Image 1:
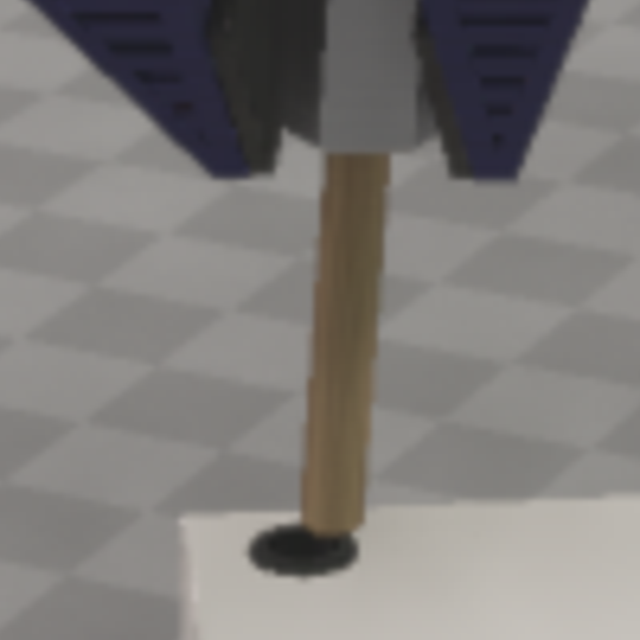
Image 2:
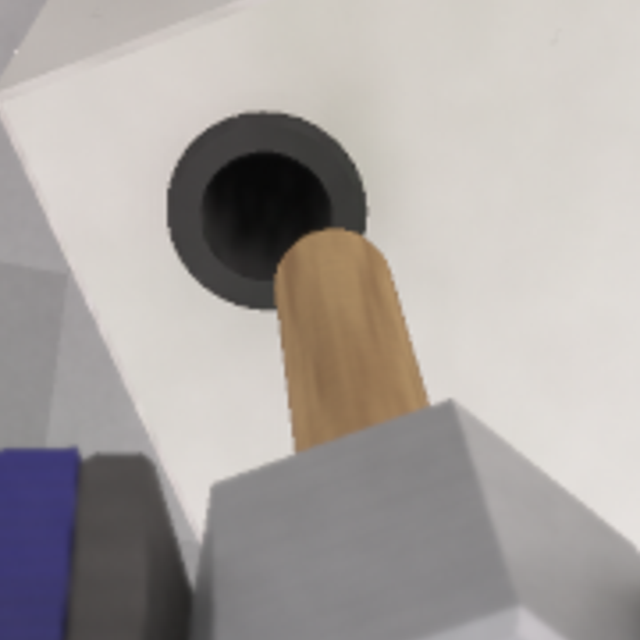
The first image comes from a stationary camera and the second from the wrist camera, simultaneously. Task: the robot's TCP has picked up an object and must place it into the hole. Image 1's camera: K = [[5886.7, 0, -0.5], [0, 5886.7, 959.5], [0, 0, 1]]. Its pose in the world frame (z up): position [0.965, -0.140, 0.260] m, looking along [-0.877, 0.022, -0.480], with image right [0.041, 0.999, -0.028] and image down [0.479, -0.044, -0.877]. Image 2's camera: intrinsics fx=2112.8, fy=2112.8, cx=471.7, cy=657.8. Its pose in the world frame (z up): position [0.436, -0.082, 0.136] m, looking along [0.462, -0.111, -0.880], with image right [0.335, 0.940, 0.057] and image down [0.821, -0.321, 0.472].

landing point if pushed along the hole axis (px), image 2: (333, 263)
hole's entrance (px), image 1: (303, 543)
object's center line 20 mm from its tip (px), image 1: (345, 324)
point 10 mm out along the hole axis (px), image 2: (260, 278)
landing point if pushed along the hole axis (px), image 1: (331, 558)
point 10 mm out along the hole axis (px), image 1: (302, 445)
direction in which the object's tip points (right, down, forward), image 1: [-0.04, 0.88, 0.48]
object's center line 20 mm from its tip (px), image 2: (362, 423)
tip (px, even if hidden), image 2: (333, 284)
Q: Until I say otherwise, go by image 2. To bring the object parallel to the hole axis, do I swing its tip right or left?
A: right
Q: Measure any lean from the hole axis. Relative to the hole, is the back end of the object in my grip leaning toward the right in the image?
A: Yes
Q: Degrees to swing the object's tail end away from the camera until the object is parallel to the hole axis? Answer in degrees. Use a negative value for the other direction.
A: +1.5
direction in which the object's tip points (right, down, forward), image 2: [-0.12, -0.45, 0.88]
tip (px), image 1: (331, 524)
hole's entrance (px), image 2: (266, 217)
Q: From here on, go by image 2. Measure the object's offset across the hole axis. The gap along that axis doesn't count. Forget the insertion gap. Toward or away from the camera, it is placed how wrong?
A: Too far away from the camera
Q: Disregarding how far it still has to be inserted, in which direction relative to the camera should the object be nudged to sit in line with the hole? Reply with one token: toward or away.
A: toward
